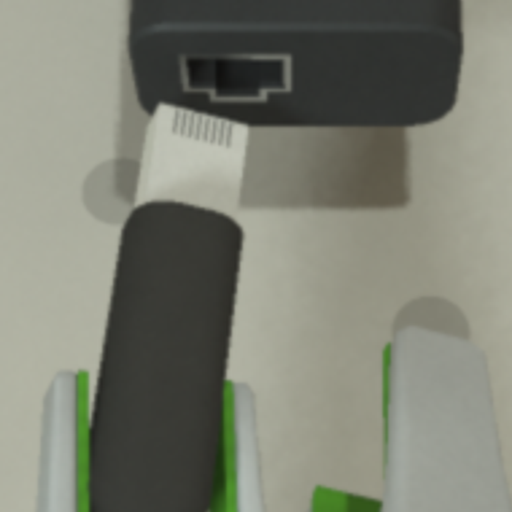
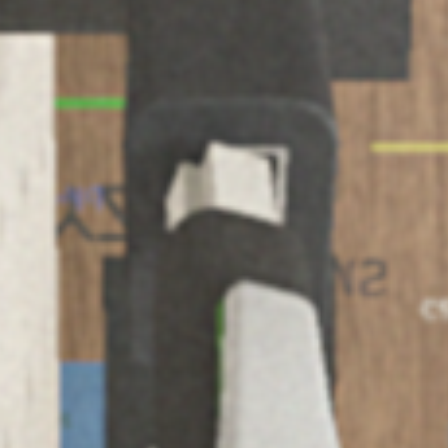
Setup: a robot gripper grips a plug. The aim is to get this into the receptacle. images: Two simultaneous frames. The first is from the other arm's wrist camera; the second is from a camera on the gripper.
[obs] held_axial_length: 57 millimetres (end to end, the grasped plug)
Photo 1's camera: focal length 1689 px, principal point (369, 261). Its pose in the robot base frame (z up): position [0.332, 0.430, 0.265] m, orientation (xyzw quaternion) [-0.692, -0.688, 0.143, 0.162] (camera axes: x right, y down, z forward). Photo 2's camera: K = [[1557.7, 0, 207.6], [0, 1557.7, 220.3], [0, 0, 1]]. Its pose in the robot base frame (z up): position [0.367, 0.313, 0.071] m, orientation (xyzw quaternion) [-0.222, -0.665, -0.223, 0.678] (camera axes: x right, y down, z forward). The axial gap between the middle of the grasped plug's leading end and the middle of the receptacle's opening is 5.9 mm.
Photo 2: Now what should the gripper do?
Swing the plug's rear end 5° farther from the camera, pivoting on its tip. Roll it 19° counterclockwise, as seen from its rear end. Shift the plug 3 mm right and 5 mm farther from the camera. Then slide it straight in.
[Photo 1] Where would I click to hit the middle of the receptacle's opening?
(236, 73)
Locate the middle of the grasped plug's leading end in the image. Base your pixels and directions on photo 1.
(197, 125)
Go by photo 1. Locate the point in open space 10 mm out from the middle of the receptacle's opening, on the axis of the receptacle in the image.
(234, 142)
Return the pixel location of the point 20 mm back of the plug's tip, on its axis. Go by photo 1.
(177, 265)
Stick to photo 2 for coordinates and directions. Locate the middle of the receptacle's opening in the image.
(245, 198)
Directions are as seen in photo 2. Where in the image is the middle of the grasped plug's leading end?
(221, 193)
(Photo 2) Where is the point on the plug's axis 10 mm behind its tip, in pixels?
(226, 241)
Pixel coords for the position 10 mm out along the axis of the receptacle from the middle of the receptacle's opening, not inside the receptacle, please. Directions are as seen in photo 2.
(248, 250)
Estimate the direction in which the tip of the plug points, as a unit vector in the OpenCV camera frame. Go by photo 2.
[-0.04, -0.52, 0.85]
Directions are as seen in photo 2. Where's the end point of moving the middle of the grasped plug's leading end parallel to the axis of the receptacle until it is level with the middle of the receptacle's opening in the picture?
(220, 163)
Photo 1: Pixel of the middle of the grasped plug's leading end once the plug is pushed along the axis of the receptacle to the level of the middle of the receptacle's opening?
(199, 85)
